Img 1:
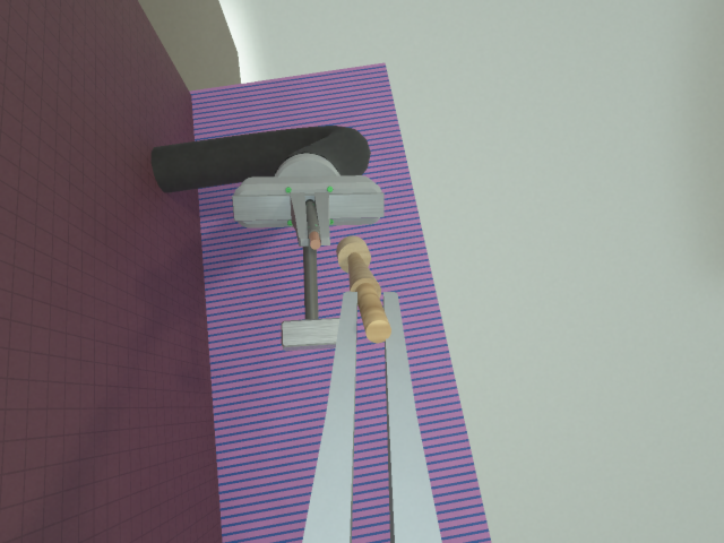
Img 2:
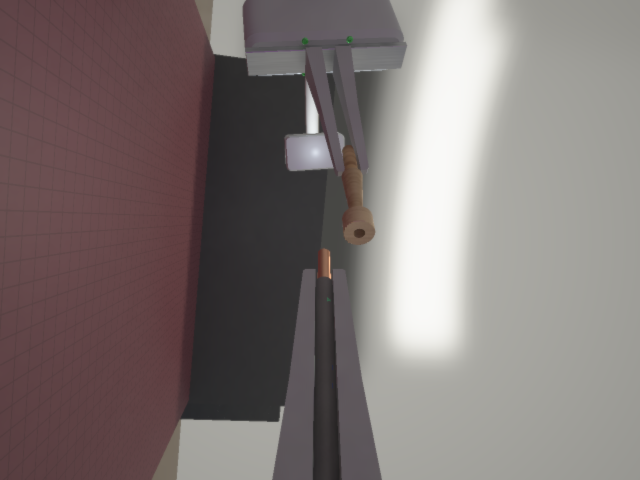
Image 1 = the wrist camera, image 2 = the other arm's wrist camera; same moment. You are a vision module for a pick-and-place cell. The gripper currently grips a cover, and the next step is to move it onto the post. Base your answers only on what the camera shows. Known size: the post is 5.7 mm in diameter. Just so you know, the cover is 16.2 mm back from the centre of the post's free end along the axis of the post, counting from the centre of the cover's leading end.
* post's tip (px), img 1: (315, 244)
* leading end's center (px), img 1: (351, 250)
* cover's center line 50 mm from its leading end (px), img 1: (364, 287)
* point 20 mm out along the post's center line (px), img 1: (316, 254)
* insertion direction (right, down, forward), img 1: [-0.13, -0.32, 0.94]
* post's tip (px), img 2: (323, 253)
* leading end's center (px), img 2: (359, 233)
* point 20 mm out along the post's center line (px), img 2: (323, 228)
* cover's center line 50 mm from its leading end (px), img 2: (352, 180)
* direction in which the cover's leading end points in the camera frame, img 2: [0.01, 0.65, -0.76]
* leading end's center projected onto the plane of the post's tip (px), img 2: (361, 253)
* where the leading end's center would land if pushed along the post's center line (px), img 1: (348, 242)
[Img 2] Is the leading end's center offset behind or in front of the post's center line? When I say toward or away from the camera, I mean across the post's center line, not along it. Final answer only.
behind
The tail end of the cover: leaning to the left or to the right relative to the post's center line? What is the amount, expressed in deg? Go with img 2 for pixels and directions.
0°
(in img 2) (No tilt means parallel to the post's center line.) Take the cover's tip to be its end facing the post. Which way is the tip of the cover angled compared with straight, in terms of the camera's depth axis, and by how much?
Away from the camera, 2°
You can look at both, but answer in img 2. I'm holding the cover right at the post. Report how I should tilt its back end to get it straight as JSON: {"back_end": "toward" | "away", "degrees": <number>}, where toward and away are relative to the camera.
{"back_end": "away", "degrees": 2}
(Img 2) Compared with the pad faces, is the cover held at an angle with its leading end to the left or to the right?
left
